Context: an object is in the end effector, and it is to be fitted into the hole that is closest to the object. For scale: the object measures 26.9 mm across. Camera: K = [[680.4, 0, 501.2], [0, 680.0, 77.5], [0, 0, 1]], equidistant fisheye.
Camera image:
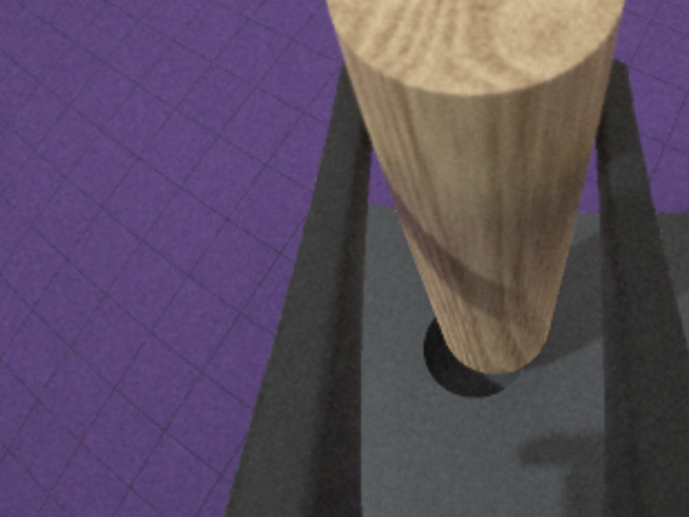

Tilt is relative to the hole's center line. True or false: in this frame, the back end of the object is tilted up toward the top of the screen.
True

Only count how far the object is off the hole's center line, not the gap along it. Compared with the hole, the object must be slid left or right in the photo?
Left

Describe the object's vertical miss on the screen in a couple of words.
Too far up

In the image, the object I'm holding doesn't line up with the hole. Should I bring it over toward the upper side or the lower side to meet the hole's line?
lower
